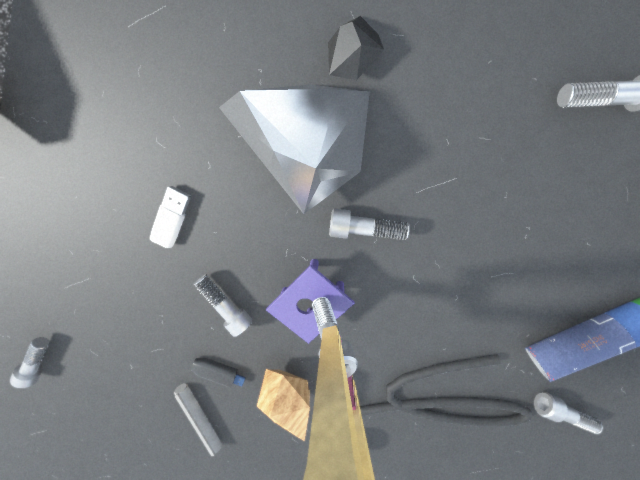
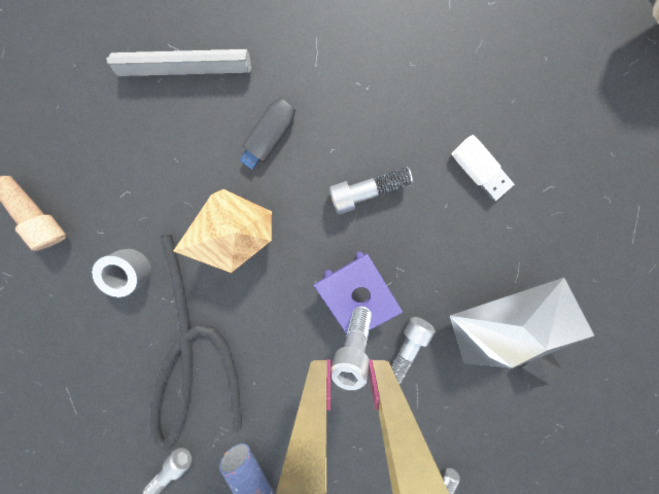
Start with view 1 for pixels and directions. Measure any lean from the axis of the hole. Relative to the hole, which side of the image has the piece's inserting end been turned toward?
Left
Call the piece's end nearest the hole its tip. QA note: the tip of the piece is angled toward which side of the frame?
Left
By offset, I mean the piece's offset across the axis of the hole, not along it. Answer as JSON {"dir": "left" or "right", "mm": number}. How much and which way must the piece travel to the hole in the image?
{"dir": "left", "mm": 8.1}
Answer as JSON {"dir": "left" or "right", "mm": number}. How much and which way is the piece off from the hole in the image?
{"dir": "right", "mm": 8.1}
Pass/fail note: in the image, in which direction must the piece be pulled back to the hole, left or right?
Left
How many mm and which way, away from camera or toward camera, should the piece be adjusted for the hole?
4.4 mm away from the camera.
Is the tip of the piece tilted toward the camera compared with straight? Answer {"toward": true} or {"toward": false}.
{"toward": true}
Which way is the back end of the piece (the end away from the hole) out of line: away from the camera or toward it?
Away from the camera
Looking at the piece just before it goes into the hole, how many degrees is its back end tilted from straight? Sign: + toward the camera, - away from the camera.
-8°
